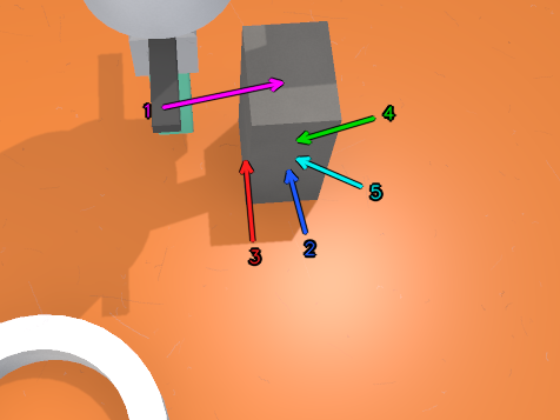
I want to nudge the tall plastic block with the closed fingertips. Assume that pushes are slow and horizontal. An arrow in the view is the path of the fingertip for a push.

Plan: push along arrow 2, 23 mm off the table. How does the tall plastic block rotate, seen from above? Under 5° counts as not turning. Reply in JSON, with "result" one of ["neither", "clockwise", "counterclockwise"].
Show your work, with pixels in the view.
The push goes from [305, 232] to [289, 171].
In the view, it goes mostly up.
The center of mass is at [283, 120]. Projected to the push's height, it's at [280, 138].
The push's line passes through the center of mass.
Pushing up, through the center of mass, slides it with almost no turn.
Answer: {"result": "neither"}
